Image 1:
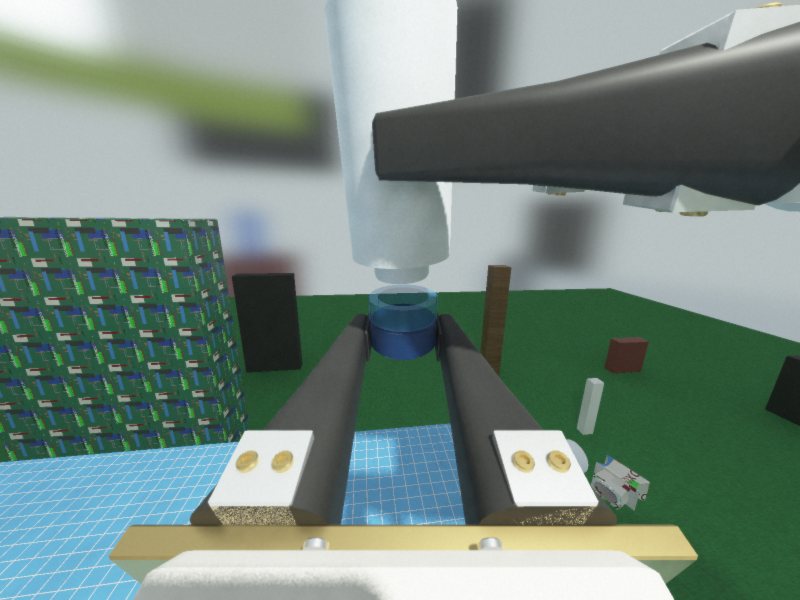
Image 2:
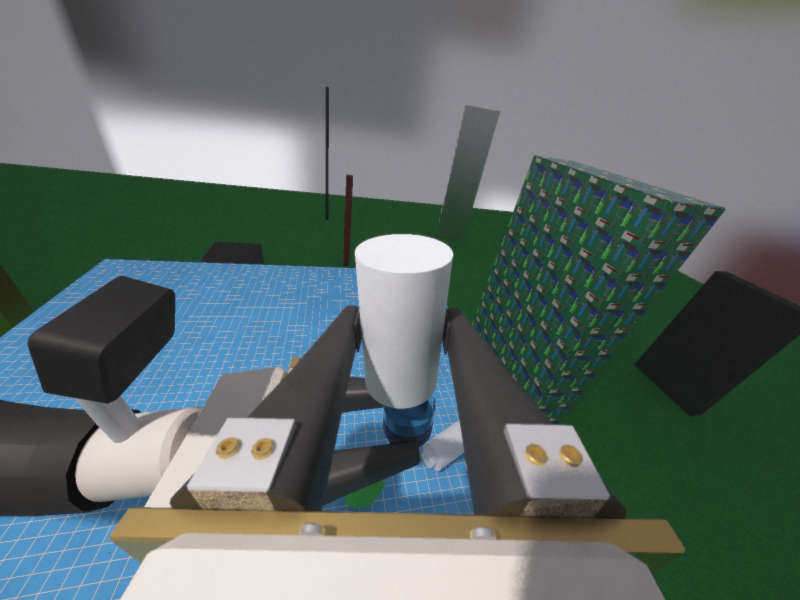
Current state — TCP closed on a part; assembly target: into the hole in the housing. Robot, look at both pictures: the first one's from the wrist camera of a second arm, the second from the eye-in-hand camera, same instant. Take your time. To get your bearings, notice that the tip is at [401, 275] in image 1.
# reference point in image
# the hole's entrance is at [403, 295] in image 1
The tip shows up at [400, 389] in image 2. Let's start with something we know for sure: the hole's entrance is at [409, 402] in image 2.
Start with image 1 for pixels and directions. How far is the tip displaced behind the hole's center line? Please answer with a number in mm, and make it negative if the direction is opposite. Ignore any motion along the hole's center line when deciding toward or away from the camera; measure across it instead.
-5.1
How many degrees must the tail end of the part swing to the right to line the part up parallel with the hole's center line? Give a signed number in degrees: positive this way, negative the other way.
2
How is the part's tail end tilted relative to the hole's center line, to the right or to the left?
left
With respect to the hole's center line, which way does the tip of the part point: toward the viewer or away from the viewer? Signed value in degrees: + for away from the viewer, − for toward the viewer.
1
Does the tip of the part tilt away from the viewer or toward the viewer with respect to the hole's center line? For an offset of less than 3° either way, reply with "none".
none
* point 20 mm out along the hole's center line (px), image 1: [403, 251]
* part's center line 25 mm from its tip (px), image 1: [399, 212]
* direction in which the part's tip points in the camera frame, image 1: [0.04, 0.92, 0.39]
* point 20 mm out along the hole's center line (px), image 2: [410, 378]
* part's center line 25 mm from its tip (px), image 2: [401, 355]
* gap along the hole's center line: 11.1 mm
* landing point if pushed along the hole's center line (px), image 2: [400, 401]
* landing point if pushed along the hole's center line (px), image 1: [402, 300]
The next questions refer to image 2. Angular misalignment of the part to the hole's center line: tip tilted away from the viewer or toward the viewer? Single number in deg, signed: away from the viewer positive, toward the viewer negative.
-2
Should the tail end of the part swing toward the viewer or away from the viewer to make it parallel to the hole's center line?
toward
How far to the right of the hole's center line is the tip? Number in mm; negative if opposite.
-5.1
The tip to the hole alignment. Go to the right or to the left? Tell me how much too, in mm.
5.1 mm right
